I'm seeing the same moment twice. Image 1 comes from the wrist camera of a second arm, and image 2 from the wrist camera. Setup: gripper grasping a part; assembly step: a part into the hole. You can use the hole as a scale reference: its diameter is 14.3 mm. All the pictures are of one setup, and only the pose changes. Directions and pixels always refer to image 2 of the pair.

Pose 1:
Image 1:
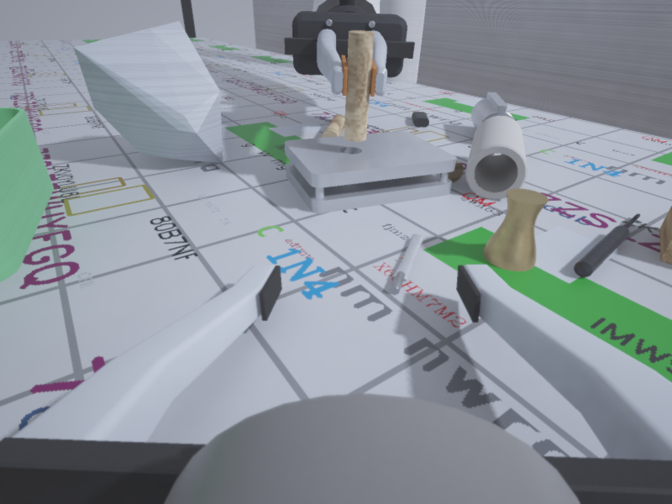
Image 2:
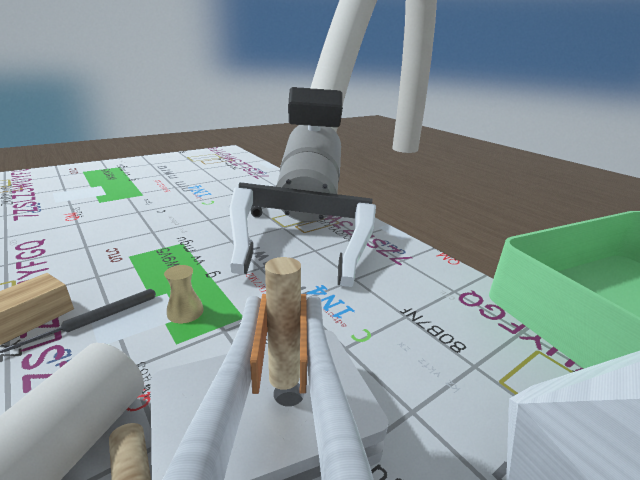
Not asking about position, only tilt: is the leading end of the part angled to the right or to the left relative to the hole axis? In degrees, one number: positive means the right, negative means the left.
0

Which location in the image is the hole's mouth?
(289, 393)

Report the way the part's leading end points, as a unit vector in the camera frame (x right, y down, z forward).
[-0.04, 0.90, 0.43]

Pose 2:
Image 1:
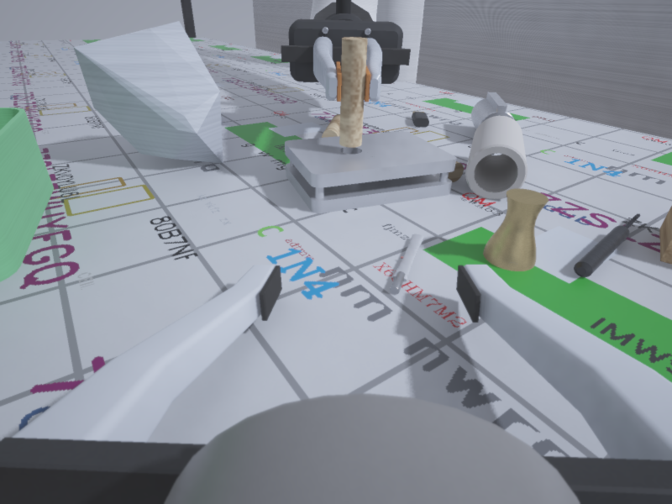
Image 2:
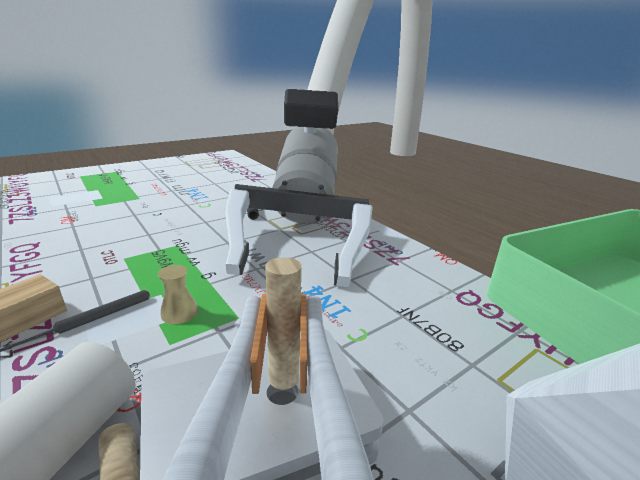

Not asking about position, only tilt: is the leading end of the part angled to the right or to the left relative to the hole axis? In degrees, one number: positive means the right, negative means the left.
0

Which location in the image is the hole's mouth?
(282, 391)

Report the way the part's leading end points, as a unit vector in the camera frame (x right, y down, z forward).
[-0.04, 0.90, 0.44]

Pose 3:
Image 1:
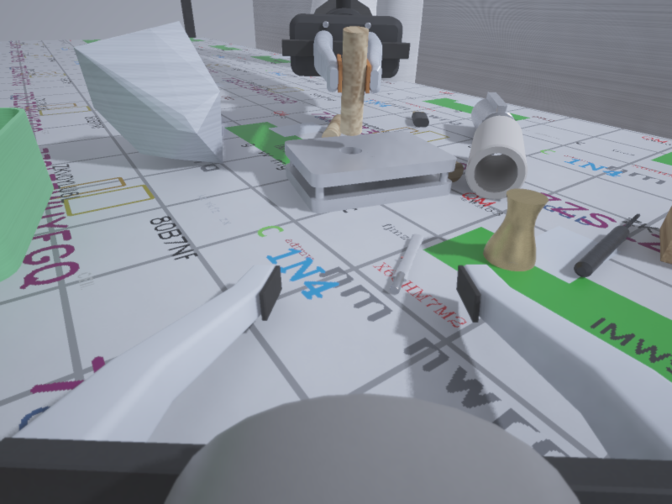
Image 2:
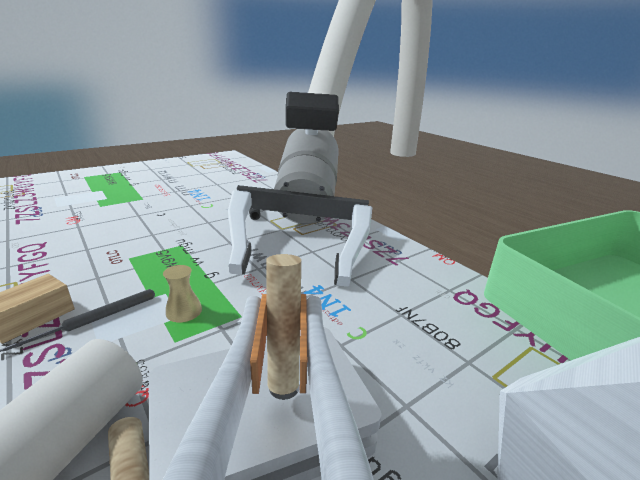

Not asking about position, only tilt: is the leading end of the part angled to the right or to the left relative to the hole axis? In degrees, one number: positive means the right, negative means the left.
-1

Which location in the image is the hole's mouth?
(284, 387)

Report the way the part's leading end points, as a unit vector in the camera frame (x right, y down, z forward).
[-0.04, 0.95, 0.30]

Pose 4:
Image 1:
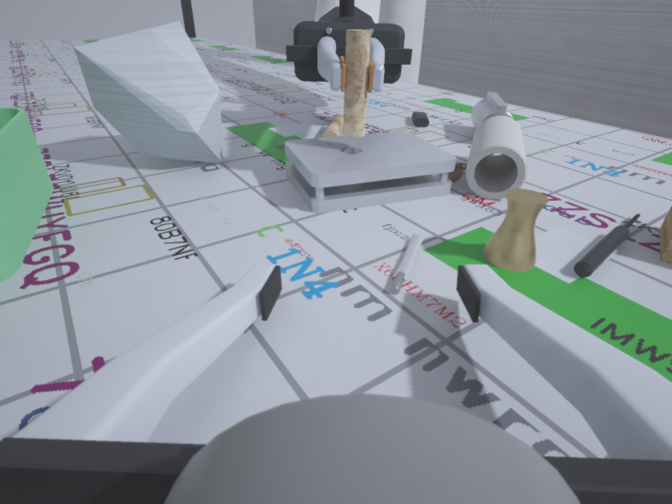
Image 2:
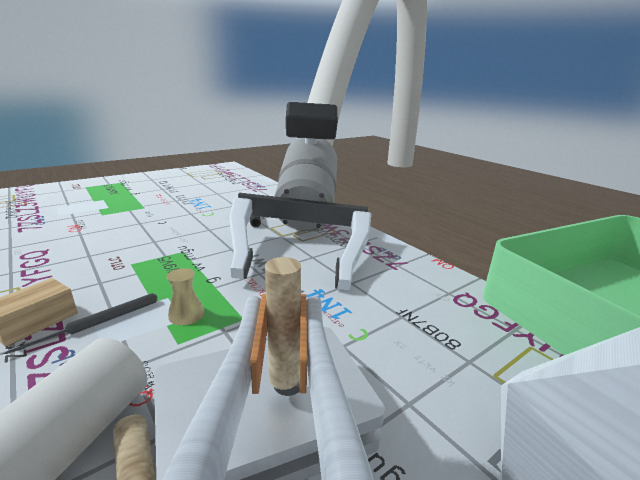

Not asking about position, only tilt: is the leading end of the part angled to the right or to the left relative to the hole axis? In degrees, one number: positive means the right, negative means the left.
0

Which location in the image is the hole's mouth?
(288, 383)

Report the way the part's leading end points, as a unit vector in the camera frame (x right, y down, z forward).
[-0.04, 0.90, 0.43]

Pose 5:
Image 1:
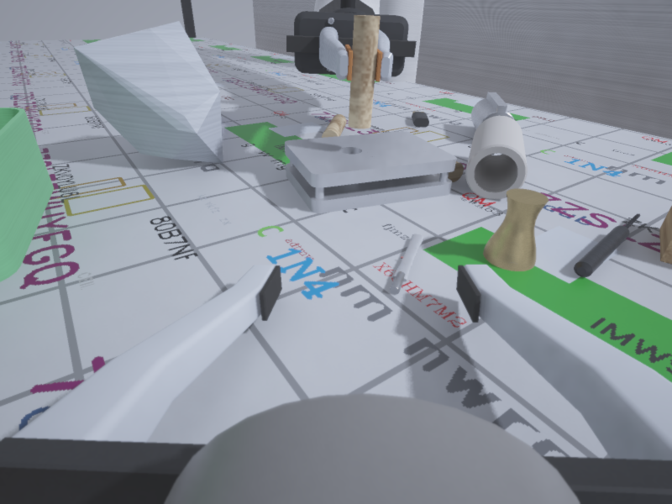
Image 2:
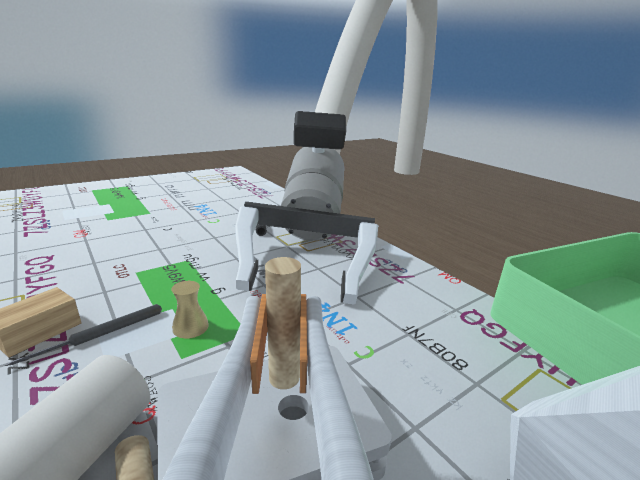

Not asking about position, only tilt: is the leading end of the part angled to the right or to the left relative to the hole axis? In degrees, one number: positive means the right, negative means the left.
1

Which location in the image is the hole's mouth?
(293, 406)

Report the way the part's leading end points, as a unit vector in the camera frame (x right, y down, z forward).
[-0.04, 0.90, 0.43]
